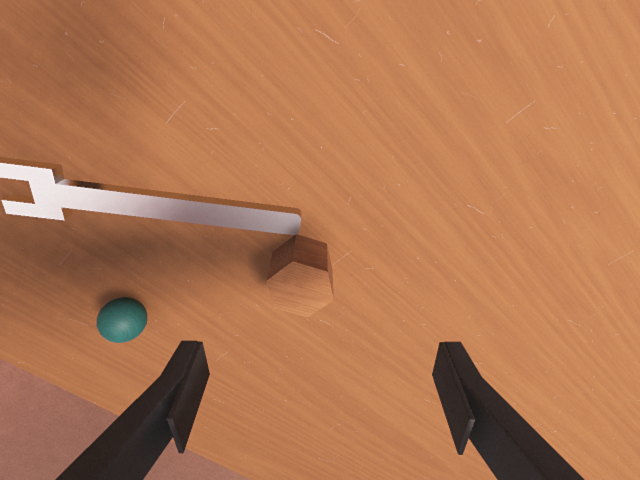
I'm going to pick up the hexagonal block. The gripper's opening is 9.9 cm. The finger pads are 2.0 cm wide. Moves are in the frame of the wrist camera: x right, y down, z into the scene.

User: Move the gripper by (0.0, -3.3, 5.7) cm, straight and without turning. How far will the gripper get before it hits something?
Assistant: All the way

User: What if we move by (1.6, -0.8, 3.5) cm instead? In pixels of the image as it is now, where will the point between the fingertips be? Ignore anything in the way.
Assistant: (351, 321)

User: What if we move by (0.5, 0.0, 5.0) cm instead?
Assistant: (330, 329)
